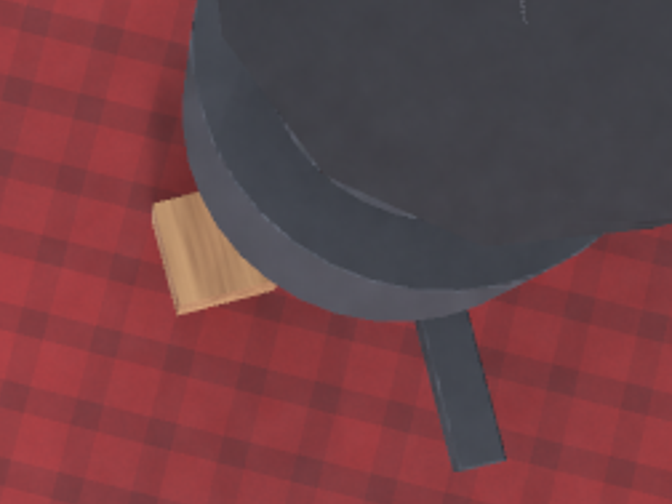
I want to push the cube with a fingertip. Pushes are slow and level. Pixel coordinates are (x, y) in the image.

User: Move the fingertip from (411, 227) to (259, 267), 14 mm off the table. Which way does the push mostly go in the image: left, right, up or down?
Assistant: left

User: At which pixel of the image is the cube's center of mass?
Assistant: (214, 248)

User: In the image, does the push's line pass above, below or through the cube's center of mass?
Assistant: Below it

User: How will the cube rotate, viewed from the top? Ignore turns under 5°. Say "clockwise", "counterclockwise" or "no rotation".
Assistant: clockwise
